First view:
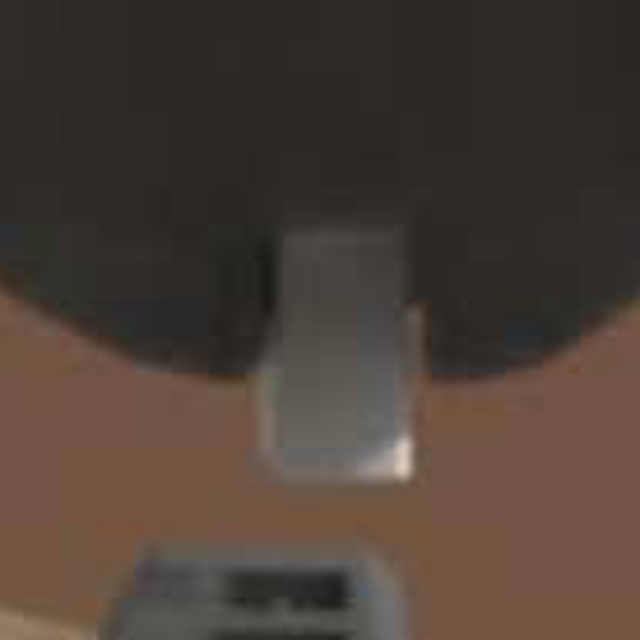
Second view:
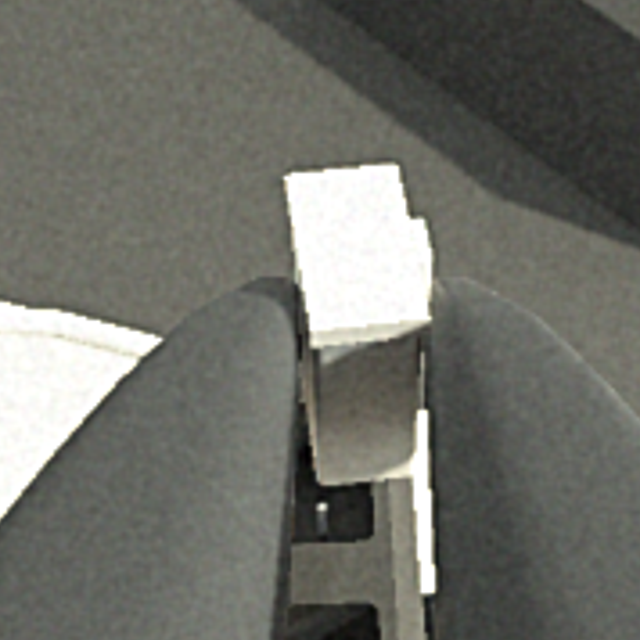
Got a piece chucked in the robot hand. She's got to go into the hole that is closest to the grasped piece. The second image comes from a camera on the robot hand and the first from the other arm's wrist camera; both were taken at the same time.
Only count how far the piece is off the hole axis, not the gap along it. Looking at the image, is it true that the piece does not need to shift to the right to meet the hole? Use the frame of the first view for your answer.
Yes

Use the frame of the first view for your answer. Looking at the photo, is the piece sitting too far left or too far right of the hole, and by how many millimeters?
Too far right, 3.2 mm
